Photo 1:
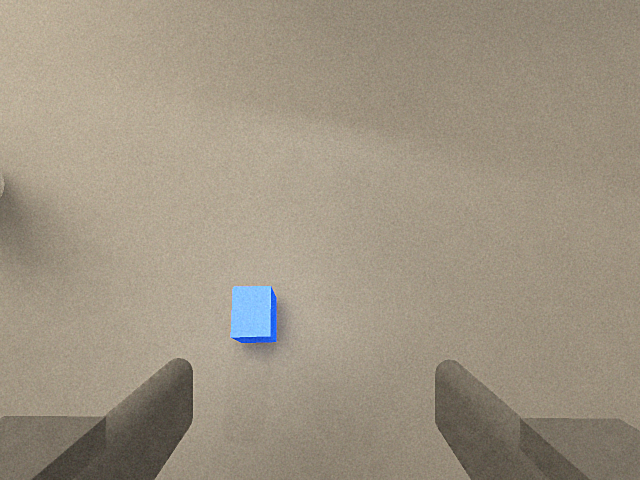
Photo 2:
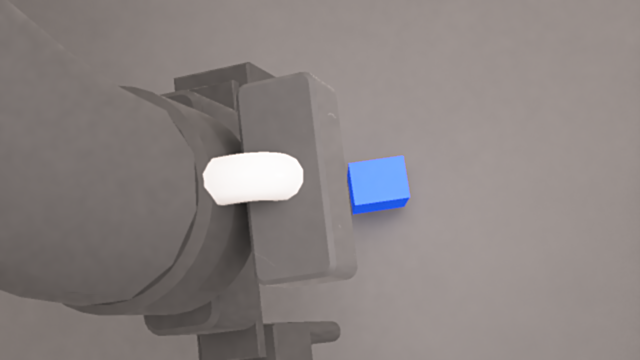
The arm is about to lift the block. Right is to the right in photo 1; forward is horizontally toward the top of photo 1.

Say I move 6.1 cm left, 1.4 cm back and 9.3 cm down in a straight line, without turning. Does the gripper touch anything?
No.
